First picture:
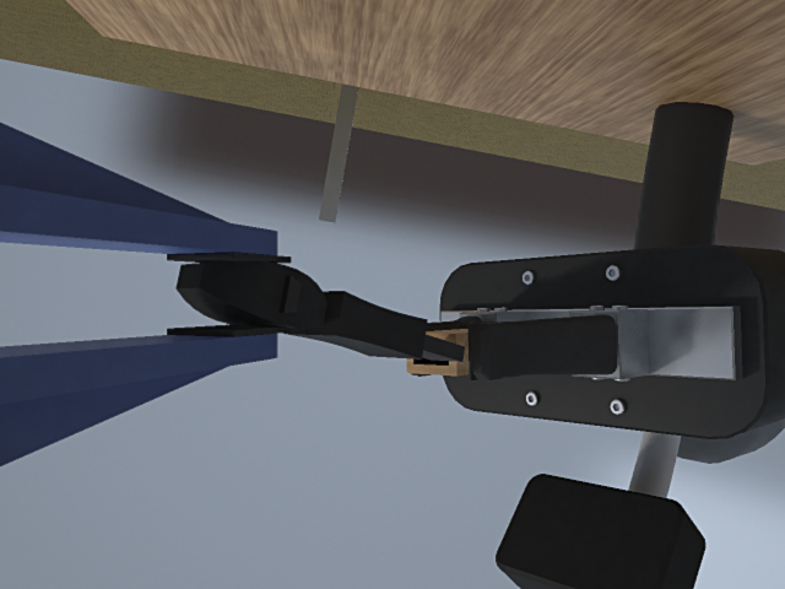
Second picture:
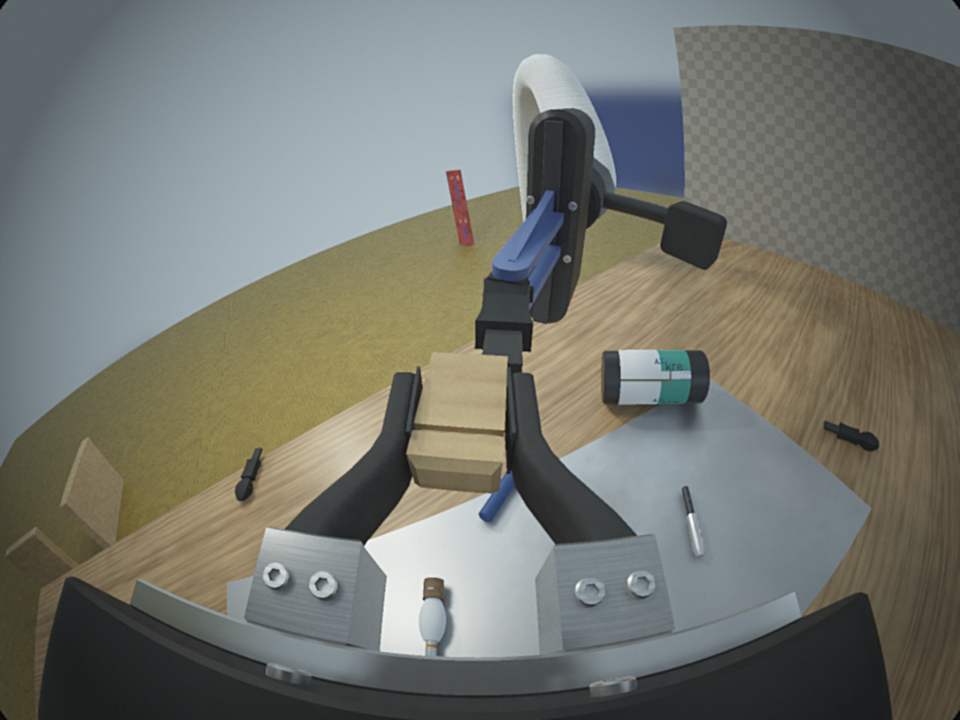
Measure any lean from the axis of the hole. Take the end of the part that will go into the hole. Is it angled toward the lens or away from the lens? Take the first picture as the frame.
Away from the lens
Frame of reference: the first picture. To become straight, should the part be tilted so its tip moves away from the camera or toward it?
It should be tilted so its tip moves toward the camera.
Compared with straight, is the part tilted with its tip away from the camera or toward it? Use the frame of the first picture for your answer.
It's tilted with its tip away from the camera.
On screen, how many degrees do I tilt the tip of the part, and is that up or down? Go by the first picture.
14°, up
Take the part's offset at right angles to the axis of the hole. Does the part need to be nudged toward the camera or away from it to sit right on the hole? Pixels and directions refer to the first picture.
Away from it
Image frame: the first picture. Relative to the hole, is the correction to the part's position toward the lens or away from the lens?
Away from the lens
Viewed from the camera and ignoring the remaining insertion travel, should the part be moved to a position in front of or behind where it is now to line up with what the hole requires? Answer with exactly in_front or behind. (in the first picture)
behind
